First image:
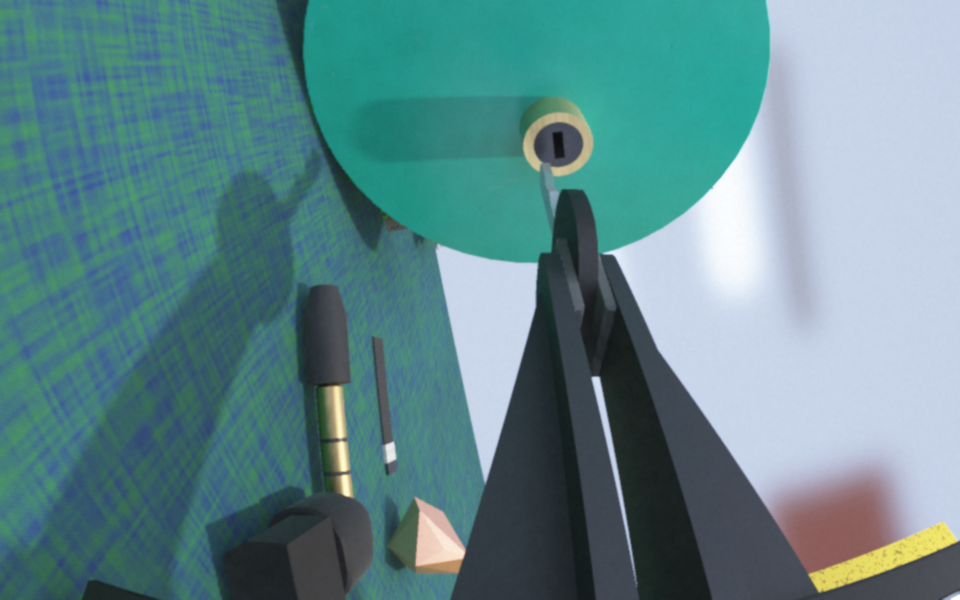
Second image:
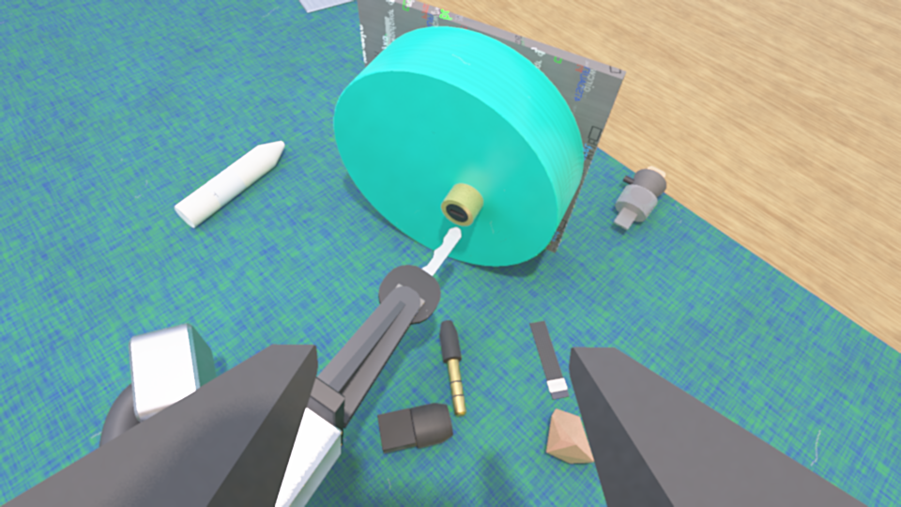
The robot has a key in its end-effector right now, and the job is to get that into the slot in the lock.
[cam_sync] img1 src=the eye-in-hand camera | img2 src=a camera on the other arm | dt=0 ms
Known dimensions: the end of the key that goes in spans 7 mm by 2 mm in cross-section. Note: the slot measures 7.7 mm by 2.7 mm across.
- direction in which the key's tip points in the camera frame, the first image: [-0.01, -0.62, 0.78]
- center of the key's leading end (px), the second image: (457, 229)
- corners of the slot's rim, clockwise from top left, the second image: (450, 208), (463, 214), (463, 217), (450, 211)
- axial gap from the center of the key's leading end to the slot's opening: 5.6 mm
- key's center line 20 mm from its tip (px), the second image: (437, 257)
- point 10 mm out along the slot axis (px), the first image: (564, 162)
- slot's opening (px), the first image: (558, 145)
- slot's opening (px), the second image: (456, 213)
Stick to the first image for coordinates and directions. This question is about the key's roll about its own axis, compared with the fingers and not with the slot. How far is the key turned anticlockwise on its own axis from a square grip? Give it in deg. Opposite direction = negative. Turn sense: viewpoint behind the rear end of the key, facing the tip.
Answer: 0.0
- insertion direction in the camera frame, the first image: [-0.01, -0.67, 0.74]
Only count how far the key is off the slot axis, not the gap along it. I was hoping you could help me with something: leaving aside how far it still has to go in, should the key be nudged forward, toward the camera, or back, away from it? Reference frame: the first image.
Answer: forward
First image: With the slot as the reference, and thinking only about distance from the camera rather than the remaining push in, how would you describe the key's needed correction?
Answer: Closer to the camera
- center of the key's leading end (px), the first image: (543, 169)
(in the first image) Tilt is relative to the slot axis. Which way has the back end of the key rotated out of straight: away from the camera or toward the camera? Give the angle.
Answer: Toward the camera, 3.4°
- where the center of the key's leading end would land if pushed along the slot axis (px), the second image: (462, 221)
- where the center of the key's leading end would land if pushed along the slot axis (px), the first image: (541, 159)
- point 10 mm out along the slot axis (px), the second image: (447, 227)
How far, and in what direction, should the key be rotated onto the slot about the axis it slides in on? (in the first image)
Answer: 10.2 degrees counterclockwise
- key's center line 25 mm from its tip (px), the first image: (557, 217)
